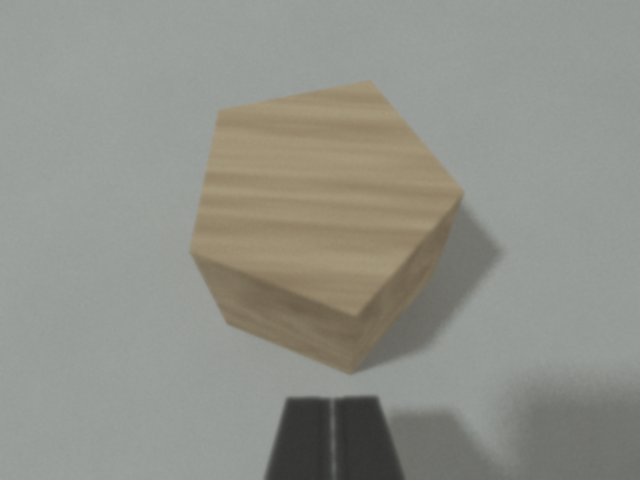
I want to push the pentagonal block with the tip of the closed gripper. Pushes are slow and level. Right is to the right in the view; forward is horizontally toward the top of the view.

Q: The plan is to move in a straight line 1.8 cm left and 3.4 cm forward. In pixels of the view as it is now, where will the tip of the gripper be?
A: (235, 264)

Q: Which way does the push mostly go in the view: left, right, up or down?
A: up

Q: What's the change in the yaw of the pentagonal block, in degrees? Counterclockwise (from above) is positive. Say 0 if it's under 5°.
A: -18
